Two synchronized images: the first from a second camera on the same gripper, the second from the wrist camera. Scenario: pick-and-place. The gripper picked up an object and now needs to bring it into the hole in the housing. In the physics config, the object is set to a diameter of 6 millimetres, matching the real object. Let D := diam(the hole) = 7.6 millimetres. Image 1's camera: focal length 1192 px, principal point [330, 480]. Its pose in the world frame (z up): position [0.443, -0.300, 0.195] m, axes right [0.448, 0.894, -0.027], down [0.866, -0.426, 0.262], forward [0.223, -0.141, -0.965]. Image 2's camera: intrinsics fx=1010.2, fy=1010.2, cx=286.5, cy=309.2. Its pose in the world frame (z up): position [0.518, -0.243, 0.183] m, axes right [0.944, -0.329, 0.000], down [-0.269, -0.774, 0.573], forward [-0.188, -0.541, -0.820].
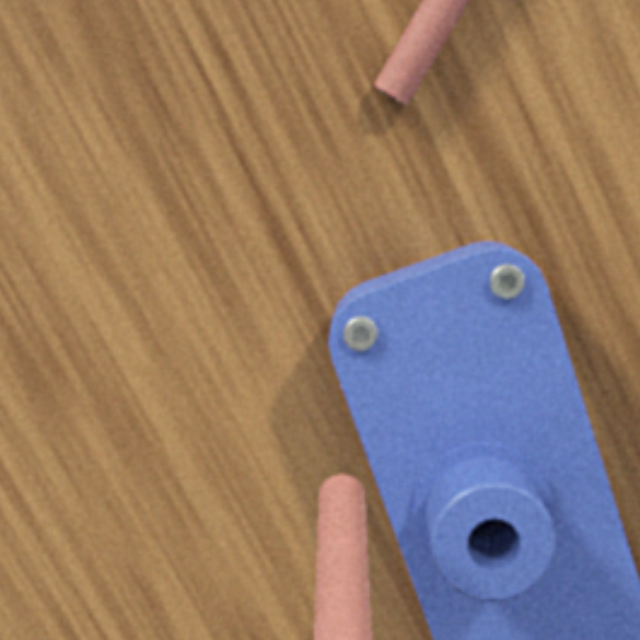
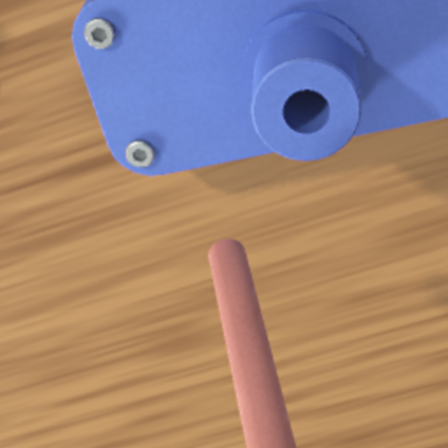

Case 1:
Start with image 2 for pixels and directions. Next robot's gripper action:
Tilt the object's tail end 10° left, pivoting on its tip. Shift the object 11.9 mm right and 20.4 mm toward the camera. Then guide it straight in.
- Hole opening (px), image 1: [493, 543]
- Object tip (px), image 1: [341, 495]
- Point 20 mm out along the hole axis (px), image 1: [510, 593]
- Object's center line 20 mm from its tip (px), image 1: [342, 569]
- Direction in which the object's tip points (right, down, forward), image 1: [0.01, -0.42, 0.91]
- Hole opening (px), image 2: [306, 112]
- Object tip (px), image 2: [227, 254]
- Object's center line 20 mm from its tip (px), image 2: [243, 326]
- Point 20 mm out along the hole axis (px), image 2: [308, 169]
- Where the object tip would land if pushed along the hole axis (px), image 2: [230, 220]
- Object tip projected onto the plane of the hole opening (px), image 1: [343, 474]
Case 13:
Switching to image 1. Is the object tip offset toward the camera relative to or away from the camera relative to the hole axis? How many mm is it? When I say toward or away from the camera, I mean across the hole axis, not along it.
13.5 mm toward
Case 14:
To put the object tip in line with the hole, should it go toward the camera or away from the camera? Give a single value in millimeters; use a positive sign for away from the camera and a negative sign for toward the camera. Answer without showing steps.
13.5
